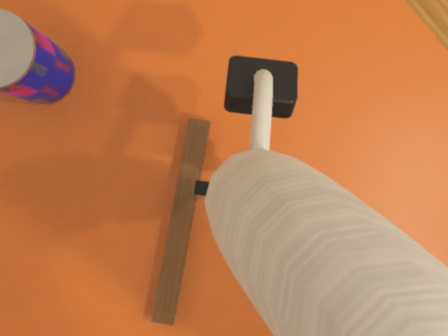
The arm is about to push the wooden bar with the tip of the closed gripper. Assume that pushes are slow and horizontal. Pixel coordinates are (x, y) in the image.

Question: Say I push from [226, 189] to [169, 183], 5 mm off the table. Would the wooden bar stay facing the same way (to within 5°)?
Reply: No.
